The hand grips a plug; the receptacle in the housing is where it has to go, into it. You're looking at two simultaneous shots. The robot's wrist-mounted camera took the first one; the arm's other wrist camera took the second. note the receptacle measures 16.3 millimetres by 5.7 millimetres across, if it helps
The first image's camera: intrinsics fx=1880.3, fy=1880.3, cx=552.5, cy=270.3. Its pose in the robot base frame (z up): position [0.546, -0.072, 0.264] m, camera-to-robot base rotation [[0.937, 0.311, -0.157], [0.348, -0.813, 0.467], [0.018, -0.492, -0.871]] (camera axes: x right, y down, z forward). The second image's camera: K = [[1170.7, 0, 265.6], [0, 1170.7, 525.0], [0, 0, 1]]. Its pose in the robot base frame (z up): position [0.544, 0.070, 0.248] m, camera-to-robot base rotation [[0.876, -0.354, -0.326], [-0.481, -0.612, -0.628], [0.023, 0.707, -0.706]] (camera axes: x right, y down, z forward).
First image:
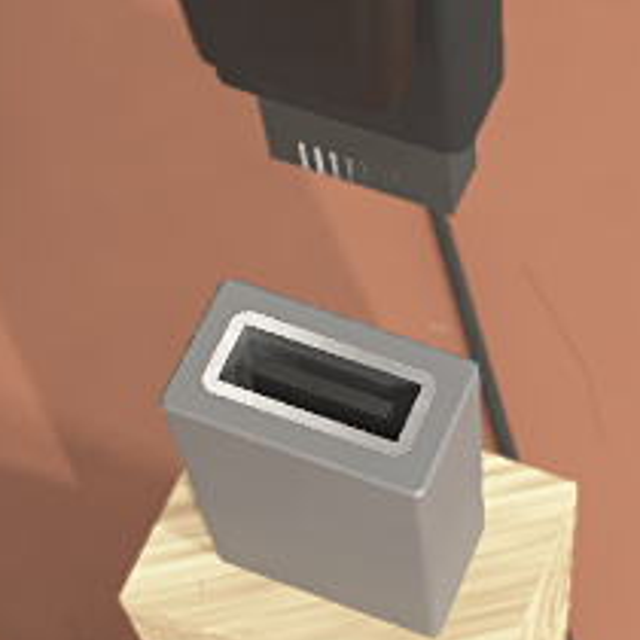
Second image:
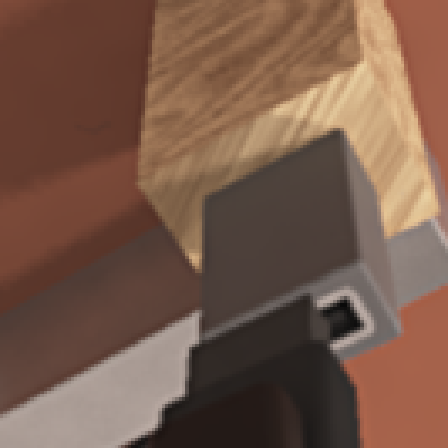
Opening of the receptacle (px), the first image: (319, 382)
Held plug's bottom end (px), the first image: (373, 163)
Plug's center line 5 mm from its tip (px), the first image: (368, 127)
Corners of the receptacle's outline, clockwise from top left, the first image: (245, 323), (423, 384), (396, 443), (216, 379)
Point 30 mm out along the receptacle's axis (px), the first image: (280, 192)
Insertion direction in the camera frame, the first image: [-0.02, 0.49, 0.87]
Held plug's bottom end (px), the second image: (258, 335)
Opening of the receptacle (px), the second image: (300, 337)
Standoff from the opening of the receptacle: 15.3 mm
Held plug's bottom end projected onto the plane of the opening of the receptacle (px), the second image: (256, 261)
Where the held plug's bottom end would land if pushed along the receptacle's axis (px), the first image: (385, 259)

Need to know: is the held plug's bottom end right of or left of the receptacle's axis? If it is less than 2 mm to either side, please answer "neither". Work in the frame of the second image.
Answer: Left

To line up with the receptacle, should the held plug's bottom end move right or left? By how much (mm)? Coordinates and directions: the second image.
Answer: Right, 5.1 mm

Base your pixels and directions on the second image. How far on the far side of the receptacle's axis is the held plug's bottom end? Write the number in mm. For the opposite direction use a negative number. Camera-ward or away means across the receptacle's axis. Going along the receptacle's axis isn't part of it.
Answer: -11.8

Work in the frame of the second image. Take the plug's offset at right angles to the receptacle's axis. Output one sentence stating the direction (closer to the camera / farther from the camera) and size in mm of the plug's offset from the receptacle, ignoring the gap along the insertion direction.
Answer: The plug is 11.8 mm closer to the camera.

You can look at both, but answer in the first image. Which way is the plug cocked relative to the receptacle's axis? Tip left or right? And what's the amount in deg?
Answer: Right, 0.8°
